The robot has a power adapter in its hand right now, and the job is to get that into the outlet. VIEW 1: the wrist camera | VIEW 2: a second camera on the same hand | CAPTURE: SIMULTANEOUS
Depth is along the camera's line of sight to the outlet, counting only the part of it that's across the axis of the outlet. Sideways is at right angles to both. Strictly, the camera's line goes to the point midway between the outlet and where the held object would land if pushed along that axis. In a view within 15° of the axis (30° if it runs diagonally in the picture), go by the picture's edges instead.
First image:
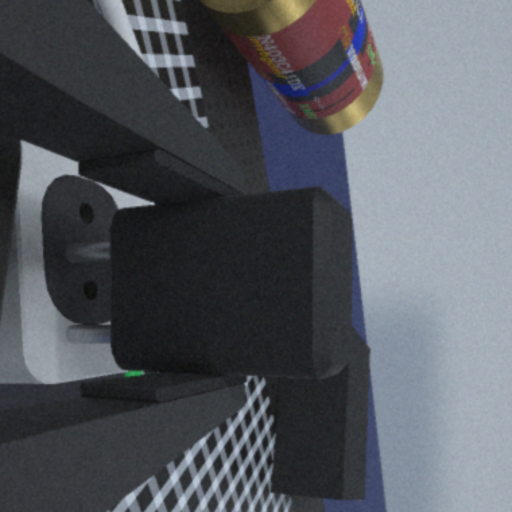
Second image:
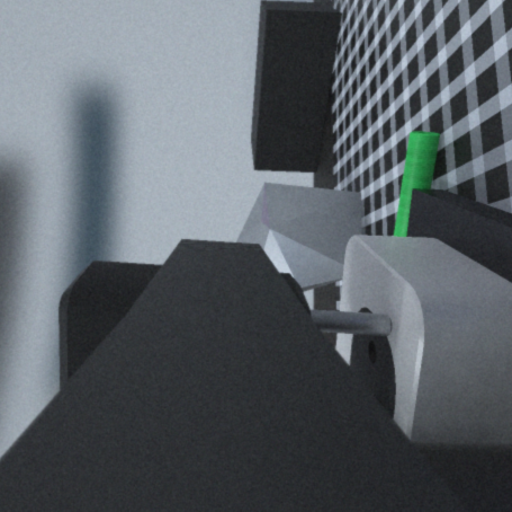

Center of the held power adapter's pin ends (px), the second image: [382, 365]
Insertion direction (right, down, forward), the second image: [1.00, 0.04, 0.01]

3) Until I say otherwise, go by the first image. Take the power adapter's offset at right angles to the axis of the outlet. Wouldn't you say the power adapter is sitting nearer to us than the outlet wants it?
Yes

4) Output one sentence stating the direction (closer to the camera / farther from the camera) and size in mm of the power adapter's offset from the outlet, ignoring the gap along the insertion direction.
The power adapter is 8.7 mm closer to the camera.
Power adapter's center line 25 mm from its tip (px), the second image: [265, 358]
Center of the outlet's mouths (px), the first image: [88, 251]
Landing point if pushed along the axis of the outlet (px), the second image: [384, 366]

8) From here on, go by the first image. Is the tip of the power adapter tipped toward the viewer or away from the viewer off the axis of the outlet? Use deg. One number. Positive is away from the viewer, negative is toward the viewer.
0
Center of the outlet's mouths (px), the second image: [367, 389]
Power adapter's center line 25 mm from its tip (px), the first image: [159, 290]
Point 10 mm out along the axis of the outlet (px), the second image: [325, 387]
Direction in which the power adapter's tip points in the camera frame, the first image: [-0.92, -0.01, 0.39]
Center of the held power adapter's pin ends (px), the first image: [70, 293]
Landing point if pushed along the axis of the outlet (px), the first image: [69, 293]

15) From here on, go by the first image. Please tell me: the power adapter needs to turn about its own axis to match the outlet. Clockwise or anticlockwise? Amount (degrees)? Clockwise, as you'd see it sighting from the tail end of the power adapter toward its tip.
Anticlockwise, 2°
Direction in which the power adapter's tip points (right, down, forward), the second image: [1.00, 0.07, 0.02]
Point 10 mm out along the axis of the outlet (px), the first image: [121, 248]
